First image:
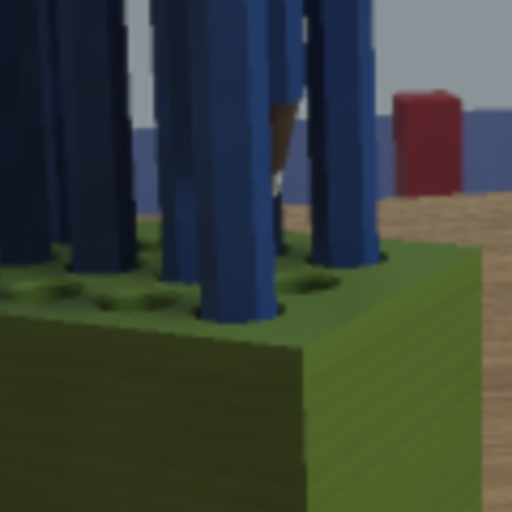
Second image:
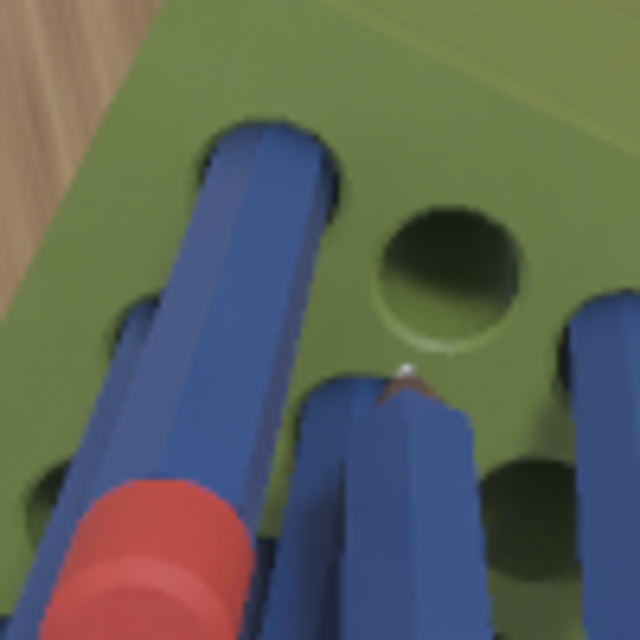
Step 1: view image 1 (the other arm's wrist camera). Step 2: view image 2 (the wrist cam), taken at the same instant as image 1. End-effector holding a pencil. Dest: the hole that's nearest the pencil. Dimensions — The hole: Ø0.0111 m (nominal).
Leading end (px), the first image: [274, 195]
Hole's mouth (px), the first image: [295, 283]
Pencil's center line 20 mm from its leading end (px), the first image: [267, 52]
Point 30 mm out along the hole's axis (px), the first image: [287, 65]
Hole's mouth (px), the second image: [448, 279]
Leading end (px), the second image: [406, 371]
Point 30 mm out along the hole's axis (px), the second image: [435, 449]
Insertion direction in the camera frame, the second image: [-0.07, -0.24, 0.97]
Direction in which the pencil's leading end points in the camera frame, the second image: [-0.13, -0.25, 0.96]
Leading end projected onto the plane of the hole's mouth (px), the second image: [413, 309]
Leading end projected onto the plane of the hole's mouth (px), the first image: [277, 278]
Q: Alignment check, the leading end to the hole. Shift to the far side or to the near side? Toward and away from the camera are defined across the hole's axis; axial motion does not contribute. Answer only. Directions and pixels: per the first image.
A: Near side
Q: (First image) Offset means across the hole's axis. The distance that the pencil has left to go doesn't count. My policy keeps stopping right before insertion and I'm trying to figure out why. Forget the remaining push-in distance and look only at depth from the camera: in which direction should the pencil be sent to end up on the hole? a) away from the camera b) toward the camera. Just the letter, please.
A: b
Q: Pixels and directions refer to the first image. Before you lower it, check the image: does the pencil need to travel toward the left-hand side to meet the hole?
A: No
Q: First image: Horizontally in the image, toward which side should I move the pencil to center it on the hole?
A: The right.
